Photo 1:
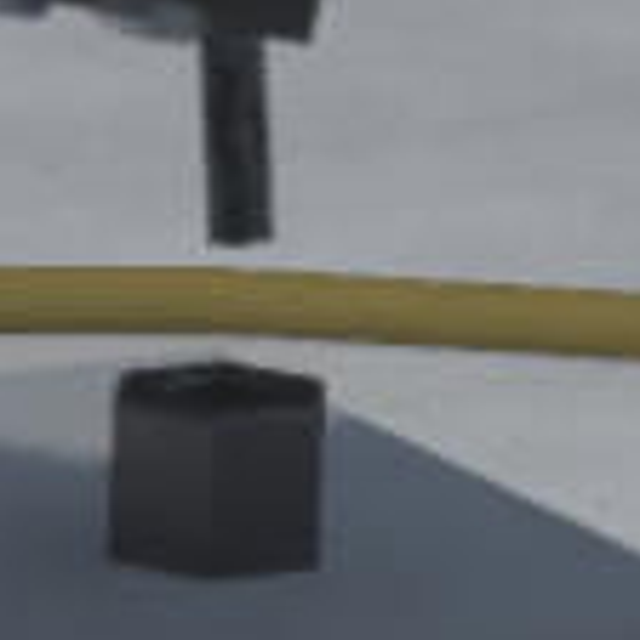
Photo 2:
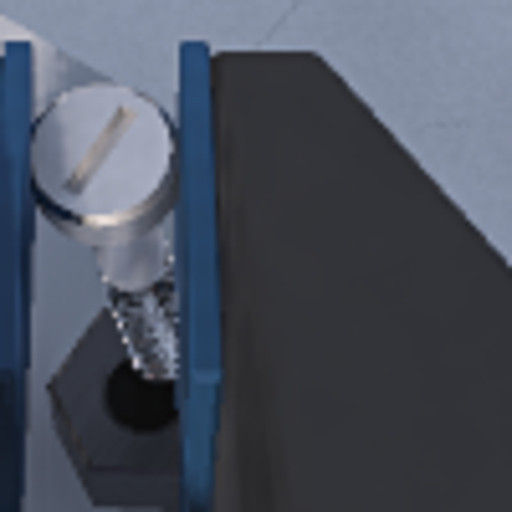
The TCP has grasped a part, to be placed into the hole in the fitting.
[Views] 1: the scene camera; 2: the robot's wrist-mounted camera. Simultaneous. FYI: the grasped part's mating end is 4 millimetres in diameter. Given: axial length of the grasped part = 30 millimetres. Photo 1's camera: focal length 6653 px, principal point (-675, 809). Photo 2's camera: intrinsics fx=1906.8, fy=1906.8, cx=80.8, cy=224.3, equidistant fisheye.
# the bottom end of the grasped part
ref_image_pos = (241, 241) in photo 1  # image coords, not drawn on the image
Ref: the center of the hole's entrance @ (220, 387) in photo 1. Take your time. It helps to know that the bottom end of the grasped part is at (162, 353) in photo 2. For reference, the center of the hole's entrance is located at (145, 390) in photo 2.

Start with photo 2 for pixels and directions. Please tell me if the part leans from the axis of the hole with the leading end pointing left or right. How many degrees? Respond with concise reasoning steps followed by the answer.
Leading end at (162, 353)
30 mm back along its center line: (101, 153)
If it were straight, that would be at (162, 151)
The difference has a component of 61.5 px left
At about 20.78 px/mm, that's 61.5 / 20.78 = 3.0 mm
Its rear end leans asin(3.0 / 30) = 6° that way, so its leading end points right
Answer: Right, 6°
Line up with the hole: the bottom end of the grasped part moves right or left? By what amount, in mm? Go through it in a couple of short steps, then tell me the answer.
Leading end at (162, 353), hole at (145, 390)
Gap along the axis ≈ 8.6 mm
Pushed straight in, it lands at (162, 394)
Its miss has a component of 16.8 px right
Scale that way ≈ 14.94 px/mm
Offset = 16.8 / 14.94 = 1.1 mm
Answer: Left, 1.1 mm
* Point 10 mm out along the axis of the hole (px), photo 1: (227, 213)
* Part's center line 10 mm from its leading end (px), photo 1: (232, 63)
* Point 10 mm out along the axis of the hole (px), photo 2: (144, 341)
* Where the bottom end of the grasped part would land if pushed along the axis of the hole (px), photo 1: (235, 391)
